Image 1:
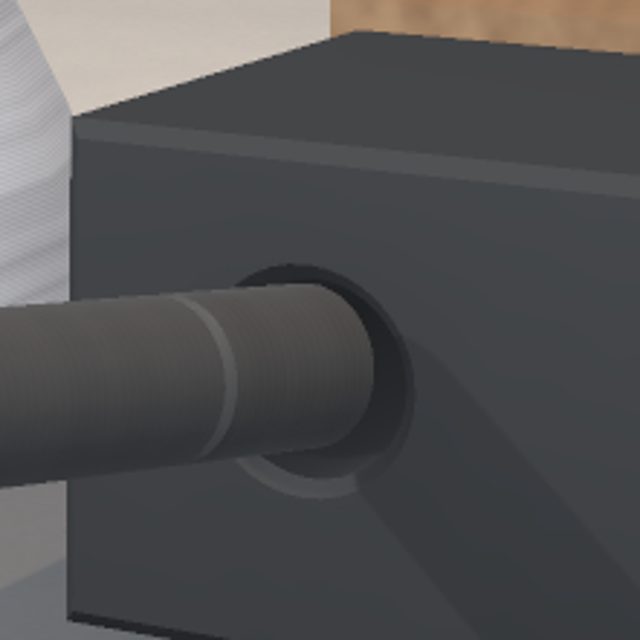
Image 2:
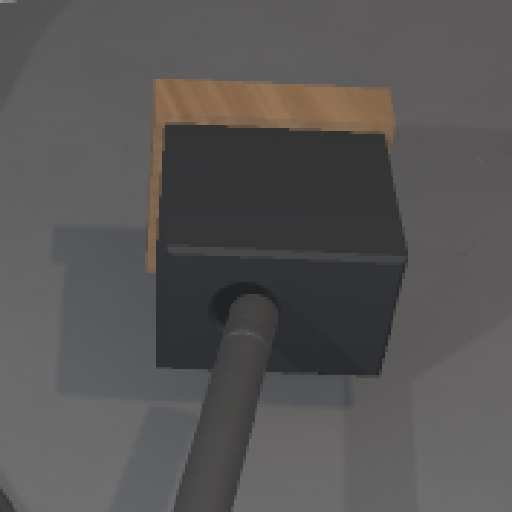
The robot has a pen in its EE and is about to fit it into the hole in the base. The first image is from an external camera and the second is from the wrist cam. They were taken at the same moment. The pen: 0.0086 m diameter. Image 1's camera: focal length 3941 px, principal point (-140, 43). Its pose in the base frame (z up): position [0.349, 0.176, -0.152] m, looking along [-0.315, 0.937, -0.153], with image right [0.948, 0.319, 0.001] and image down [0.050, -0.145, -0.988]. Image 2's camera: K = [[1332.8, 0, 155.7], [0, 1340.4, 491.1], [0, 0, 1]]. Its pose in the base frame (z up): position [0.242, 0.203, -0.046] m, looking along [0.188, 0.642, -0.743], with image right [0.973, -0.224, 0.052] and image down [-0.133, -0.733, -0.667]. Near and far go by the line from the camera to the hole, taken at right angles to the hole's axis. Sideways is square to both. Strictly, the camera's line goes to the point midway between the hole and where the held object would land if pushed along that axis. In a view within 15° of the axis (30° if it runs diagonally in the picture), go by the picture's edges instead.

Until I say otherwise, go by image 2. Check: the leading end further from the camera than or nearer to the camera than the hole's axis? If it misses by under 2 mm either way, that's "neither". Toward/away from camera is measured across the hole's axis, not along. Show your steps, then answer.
Image 2: leading end at (254, 311), hole at (243, 309)
Image 1: leading end at (318, 364), hole at (304, 381)
Let g be the gap along the axis, d the offset away from image 2's camera, and s the offset to the right in image 2
s ≈ 2.0 mm
In image 2 it looks 0.5 mm out along the axis: 0.65 g + 0.76 d = 0.5
In image 1 it looks -0.5 mm across the axis (down is positive): 0.93 d + 0.36 s = -0.5
Solving: g = 2.3 mm, d = -1.3 mm
Answer: neither
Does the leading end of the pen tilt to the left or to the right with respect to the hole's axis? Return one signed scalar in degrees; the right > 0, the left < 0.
11
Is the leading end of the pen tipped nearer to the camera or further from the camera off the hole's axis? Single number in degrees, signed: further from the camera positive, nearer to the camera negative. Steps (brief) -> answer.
If it were straight, the pen would be seen about 41° from end-on
It's seen about 34° from end-on
Its back end leans 41 - 34 = 7° nearer to the camera, so its leading end points further from the camera
Answer: 7
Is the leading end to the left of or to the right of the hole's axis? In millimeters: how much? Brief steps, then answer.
Leading end at (254, 311), hole at (243, 309)
Gap along the axis ≈ 2.3 mm
Pushed straight in, it lands at (254, 303)
Its miss has a component of 11.4 px to the right
Scale that way ≈ 5.56 px/mm
Offset = 11.4 / 5.56 = 2.1 mm
Answer: 2.1 mm right
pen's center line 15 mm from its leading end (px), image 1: (138, 383)
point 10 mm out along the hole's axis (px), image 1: (221, 421)
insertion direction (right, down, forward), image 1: [0.52, -0.13, 0.84]
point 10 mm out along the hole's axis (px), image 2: (245, 347)
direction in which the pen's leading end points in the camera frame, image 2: [0.20, -0.64, 0.74]
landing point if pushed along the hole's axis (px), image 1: (336, 355)
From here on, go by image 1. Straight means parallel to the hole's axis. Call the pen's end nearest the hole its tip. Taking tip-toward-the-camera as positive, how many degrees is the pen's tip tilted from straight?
7 degrees
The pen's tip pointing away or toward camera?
toward
